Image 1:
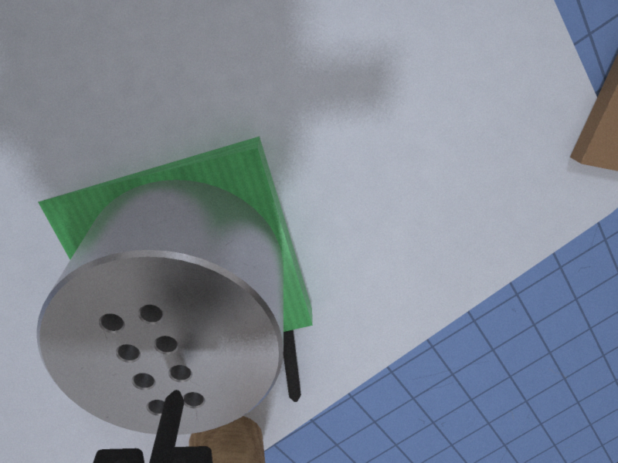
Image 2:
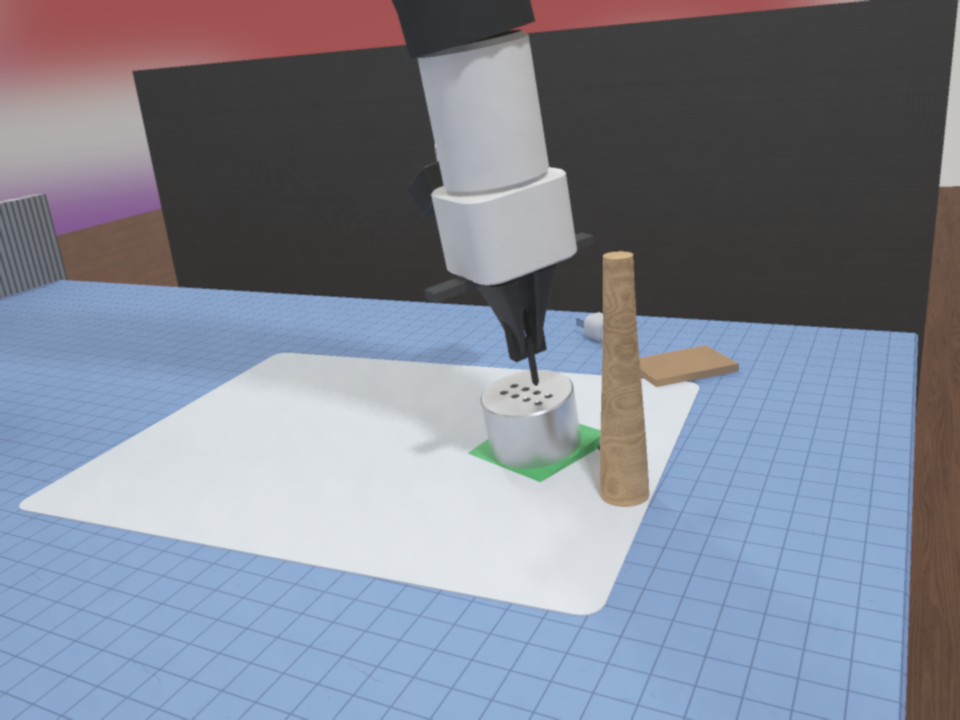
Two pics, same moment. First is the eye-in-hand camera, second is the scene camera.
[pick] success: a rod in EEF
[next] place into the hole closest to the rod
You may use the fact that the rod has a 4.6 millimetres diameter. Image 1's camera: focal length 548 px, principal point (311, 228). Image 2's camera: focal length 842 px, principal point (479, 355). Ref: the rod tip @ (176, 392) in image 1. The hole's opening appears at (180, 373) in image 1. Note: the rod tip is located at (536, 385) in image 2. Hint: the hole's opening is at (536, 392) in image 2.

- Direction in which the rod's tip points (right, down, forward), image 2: [0.18, 0.87, 0.46]
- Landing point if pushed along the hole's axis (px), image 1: (180, 376)
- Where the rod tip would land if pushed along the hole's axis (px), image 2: (537, 393)
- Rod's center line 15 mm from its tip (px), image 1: (164, 445)
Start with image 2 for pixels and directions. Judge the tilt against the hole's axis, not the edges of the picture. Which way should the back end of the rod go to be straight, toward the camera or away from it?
Away from the camera, by 2°.
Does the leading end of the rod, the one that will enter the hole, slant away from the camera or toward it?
away
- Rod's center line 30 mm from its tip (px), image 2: (529, 343)
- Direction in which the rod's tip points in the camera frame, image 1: [-0.03, -0.52, 0.85]
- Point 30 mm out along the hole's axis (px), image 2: (529, 349)
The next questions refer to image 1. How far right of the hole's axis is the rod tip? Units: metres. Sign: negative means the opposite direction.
0.0002
